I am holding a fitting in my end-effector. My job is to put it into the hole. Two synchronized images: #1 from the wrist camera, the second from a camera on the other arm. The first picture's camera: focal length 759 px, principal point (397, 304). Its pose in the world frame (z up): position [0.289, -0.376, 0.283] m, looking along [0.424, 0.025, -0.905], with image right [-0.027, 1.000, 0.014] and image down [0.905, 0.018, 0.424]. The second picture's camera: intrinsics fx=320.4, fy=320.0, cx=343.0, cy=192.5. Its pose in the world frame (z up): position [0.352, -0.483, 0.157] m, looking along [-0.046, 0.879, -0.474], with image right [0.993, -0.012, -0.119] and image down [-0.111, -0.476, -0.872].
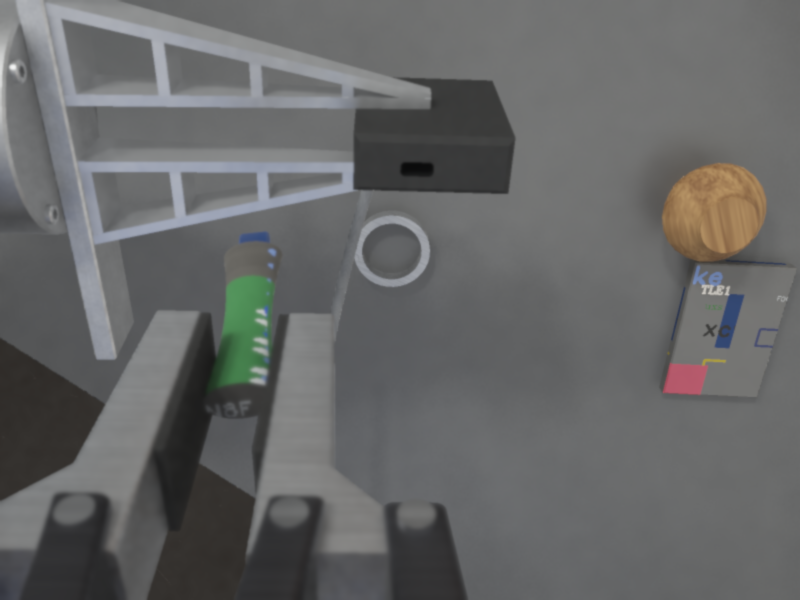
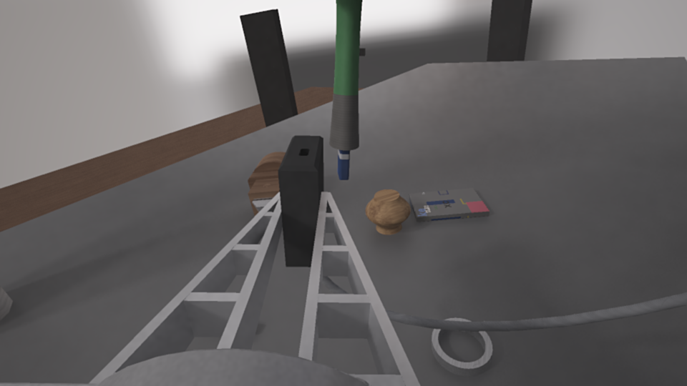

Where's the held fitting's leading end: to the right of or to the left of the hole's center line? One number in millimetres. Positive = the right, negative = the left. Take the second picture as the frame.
12.1
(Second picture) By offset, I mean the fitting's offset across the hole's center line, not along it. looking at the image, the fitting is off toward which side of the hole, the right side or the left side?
the right side
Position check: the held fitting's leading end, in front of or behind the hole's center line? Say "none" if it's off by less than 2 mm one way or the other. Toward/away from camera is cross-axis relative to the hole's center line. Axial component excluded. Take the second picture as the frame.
In front
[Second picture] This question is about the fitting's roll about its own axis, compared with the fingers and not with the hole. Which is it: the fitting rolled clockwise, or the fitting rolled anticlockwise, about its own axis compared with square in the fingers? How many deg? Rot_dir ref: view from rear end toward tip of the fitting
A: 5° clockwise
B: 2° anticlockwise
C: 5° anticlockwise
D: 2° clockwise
C
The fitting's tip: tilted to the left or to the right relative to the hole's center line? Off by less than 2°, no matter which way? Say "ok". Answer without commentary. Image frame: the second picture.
ok
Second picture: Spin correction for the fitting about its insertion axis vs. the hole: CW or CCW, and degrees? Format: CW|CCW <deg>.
CW 5
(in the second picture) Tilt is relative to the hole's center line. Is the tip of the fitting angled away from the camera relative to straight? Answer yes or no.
no
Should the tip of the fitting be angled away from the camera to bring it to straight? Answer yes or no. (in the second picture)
yes
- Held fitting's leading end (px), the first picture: (254, 237)
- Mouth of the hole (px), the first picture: (417, 169)
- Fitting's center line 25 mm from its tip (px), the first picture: (249, 298)
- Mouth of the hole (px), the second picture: (304, 152)
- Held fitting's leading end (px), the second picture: (343, 176)
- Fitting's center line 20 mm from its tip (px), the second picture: (345, 99)
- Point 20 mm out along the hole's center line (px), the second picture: (302, 98)
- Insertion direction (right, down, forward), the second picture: [-0.02, 0.88, 0.47]
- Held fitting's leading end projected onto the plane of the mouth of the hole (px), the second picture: (342, 199)
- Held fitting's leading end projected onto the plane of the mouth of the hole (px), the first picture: (259, 222)
